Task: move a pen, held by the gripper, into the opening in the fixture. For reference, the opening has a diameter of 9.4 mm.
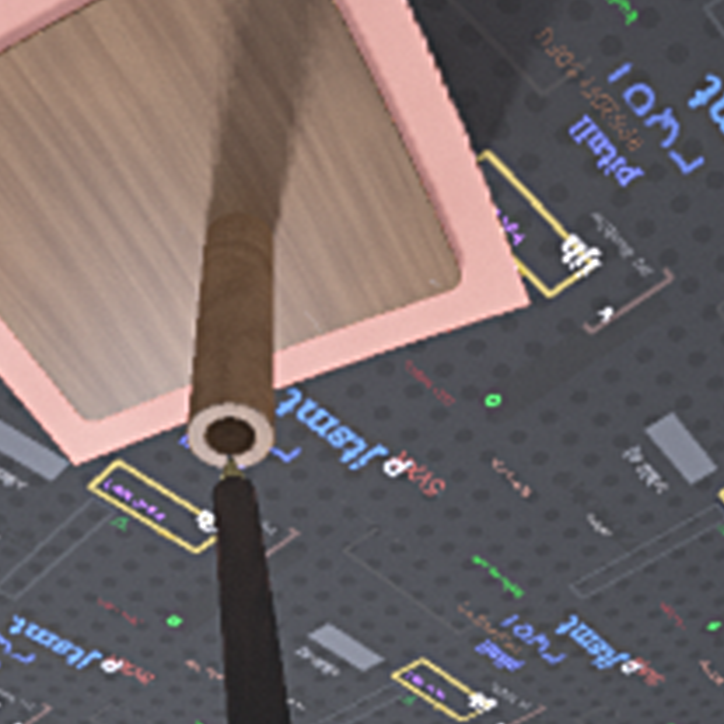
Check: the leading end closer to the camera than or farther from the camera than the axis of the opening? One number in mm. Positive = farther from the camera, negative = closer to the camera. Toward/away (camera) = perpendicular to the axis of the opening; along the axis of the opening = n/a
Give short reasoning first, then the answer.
Leading end at (229, 456), opening at (230, 437)
Gap along the axis ≈ 6.1 mm
Pushed straight in, it lands at (230, 434)
Its miss has a component of 3.0 px closer to the camera
Scale that way ≈ 4.06 px/mm
Offset = 3.0 / 4.06 = 0.7 mm
Final answer: -0.7

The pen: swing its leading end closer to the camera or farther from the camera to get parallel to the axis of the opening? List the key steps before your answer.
If it were straight, the pen would be seen about 42° from end-on
It's seen about 23° from end-on
Its rear end leans 42 - 23 = 19° closer to the camera, so its leading end points farther from the camera
Final answer: closer

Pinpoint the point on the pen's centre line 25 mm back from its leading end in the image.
(236, 516)

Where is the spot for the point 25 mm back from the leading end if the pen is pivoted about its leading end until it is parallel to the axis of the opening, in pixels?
(224, 558)

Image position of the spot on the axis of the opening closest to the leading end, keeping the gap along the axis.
(229, 459)
